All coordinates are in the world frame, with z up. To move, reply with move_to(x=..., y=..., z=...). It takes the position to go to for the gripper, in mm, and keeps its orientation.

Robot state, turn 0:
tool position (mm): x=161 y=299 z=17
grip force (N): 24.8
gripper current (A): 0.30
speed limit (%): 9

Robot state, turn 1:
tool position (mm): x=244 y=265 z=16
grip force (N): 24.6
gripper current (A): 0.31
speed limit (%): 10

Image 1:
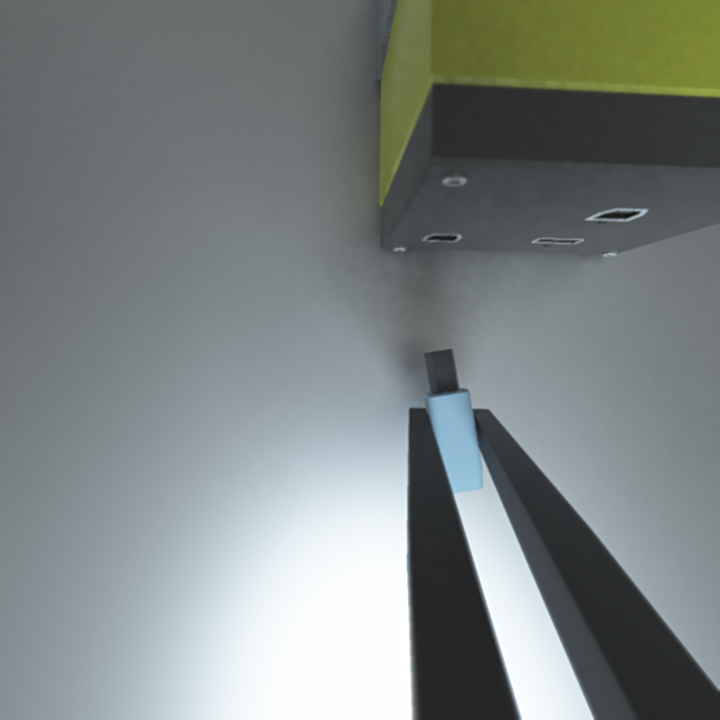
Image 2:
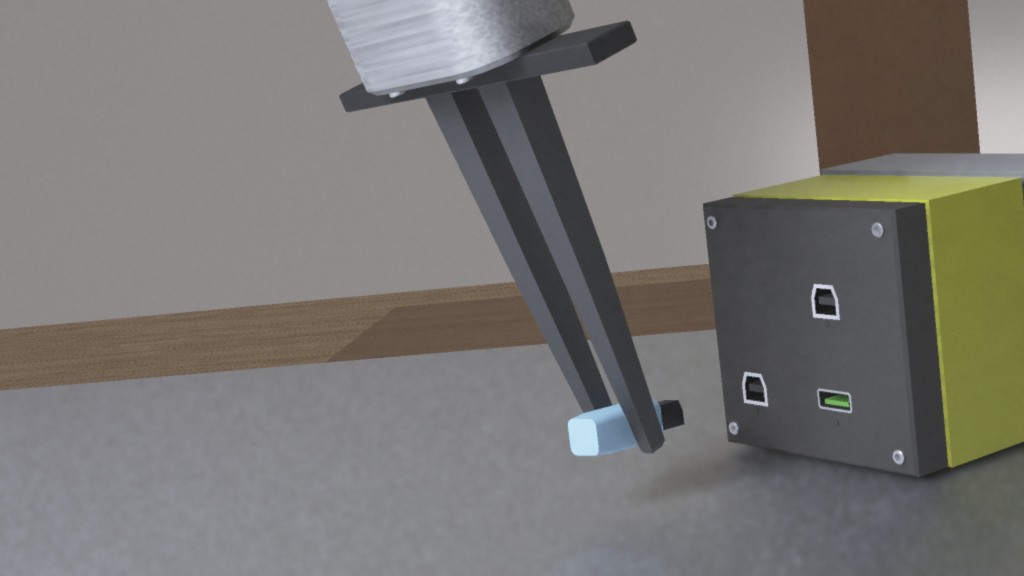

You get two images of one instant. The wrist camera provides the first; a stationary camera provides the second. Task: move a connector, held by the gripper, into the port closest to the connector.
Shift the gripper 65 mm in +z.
move_to(x=244, y=265, z=81)
